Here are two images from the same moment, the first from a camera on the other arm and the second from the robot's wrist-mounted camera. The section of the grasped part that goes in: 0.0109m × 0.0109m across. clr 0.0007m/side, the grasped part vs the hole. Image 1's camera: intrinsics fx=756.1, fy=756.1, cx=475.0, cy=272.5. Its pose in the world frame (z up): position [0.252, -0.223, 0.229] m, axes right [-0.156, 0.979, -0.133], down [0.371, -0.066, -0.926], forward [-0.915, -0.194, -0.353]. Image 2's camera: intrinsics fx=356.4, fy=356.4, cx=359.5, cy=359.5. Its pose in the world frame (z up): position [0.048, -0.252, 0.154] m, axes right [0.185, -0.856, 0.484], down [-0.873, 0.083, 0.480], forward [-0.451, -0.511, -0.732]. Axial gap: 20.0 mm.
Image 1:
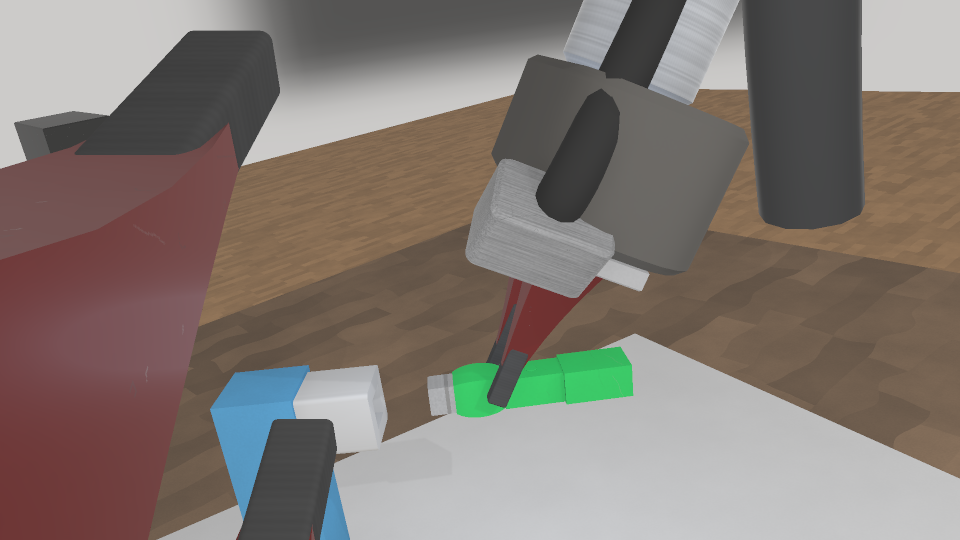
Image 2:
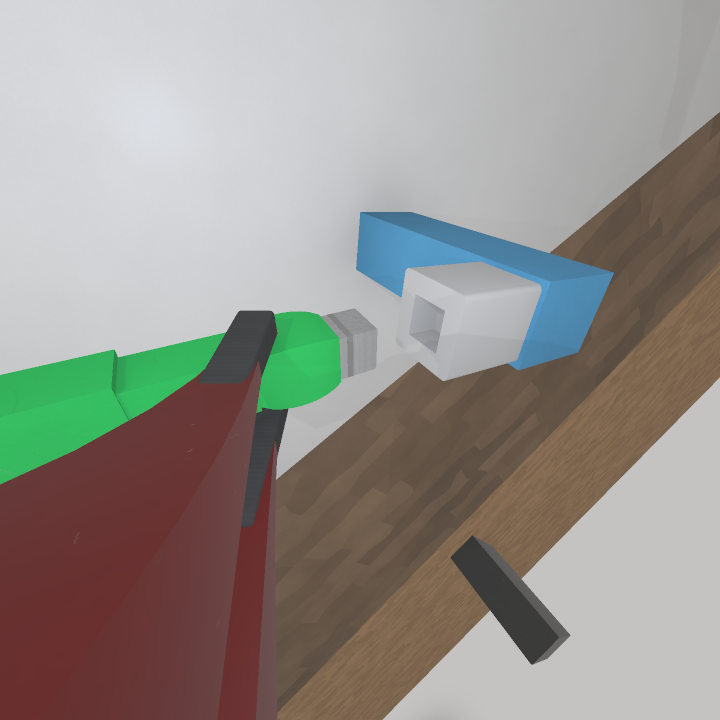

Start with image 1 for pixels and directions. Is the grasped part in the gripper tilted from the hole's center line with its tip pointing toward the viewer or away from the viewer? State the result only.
Toward
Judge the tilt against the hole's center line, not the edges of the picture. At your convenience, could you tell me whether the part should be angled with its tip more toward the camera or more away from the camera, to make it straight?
Away
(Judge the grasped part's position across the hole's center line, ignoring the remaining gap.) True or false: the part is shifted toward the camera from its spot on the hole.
True
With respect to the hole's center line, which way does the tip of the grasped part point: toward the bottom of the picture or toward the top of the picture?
Down
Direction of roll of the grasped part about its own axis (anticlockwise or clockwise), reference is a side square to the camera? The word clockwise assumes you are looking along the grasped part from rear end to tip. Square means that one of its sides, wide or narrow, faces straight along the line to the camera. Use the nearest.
Anticlockwise
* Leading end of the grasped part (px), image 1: [429, 396]
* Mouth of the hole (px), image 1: [378, 406]
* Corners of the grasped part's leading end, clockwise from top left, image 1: [427, 377], [430, 401], [431, 415], [427, 389]
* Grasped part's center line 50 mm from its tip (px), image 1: [562, 378]
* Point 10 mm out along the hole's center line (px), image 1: [404, 403]
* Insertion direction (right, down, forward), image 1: [-0.99, 0.11, 0.08]
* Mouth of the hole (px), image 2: [425, 323]
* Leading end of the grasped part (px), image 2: [366, 337]
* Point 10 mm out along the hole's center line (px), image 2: [394, 328]
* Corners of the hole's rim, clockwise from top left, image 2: [415, 293], [445, 310], [435, 353], [408, 334]
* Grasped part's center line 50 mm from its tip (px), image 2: [128, 403]
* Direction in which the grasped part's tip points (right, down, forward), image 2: [0.89, -0.27, 0.37]
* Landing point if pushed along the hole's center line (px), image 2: [431, 325]
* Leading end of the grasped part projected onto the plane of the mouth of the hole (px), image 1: [376, 401]
